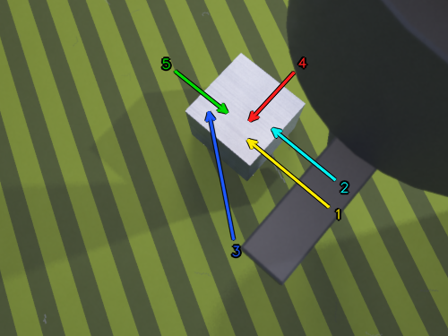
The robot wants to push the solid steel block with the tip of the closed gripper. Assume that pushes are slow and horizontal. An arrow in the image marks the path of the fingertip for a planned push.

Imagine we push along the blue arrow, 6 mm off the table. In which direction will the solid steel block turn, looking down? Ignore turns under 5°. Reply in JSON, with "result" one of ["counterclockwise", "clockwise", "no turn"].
{"result": "clockwise"}

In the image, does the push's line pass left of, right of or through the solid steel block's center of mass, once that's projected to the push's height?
Left of it

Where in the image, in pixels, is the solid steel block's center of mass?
(244, 120)

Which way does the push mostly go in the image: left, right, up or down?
up

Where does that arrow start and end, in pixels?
From (233, 238) to (209, 112)
